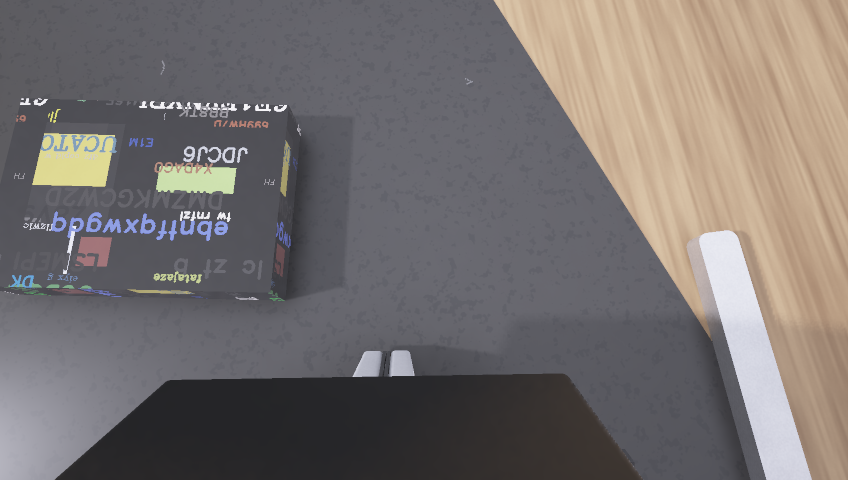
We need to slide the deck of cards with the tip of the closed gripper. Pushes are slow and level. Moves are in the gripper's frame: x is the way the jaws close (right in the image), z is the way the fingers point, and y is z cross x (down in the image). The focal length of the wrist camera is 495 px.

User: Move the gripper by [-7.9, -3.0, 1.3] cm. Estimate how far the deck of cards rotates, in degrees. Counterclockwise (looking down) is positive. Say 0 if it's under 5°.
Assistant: 0

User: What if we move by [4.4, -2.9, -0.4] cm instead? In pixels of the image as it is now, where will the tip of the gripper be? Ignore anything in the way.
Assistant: [519, 290]
